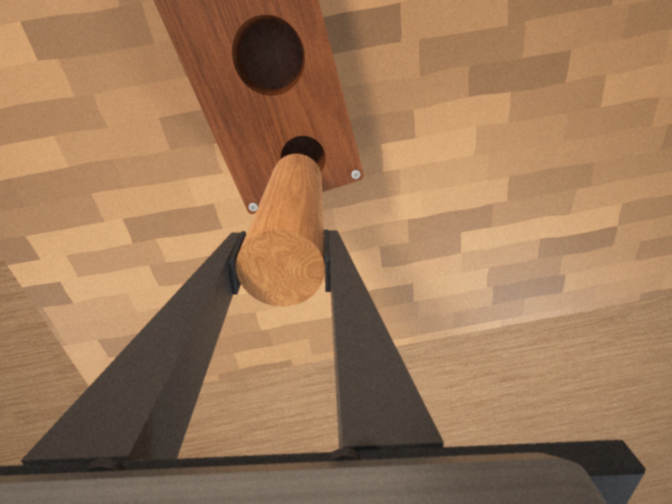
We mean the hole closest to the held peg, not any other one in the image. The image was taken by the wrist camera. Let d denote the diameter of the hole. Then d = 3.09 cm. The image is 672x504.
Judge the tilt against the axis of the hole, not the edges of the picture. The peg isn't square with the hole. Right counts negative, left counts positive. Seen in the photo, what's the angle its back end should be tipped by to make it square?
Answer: -4°

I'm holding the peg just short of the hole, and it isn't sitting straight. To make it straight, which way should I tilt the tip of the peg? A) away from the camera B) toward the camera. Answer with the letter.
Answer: B

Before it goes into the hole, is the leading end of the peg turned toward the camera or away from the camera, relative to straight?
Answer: away

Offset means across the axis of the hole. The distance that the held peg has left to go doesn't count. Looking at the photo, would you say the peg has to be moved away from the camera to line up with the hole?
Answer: No

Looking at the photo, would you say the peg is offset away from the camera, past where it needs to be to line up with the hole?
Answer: Yes

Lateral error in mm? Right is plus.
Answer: -5.0 mm
